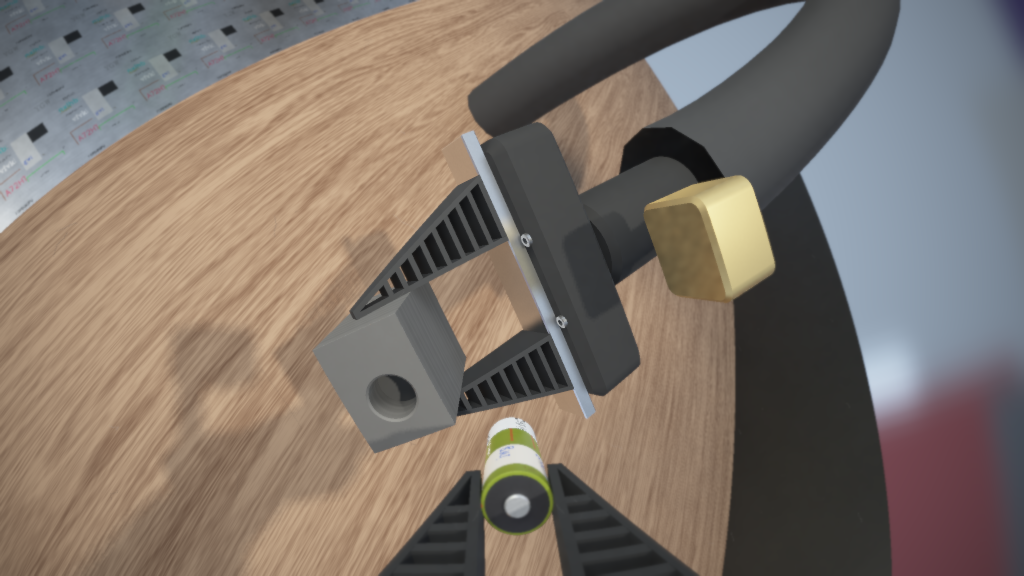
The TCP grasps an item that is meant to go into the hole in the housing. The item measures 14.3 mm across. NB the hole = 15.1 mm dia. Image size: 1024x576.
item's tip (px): (511, 440)
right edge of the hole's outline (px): (415, 403)
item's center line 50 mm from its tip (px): (517, 504)
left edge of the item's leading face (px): (488, 435)
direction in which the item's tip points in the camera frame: [-0.02, 0.06, 1.00]
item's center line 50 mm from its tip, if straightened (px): (518, 562)
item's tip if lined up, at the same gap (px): (388, 405)
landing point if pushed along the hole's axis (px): (511, 432)

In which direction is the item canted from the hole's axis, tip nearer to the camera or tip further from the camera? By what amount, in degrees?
further, 17°

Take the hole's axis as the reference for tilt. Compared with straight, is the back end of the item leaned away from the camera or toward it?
Toward the camera

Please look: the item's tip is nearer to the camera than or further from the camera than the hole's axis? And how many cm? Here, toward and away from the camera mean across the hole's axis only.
further, 0.4 cm

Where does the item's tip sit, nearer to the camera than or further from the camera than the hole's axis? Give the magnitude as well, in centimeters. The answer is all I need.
further, 0.4 cm

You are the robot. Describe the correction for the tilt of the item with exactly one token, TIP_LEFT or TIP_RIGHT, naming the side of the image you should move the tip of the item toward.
TIP_LEFT
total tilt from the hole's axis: 17°
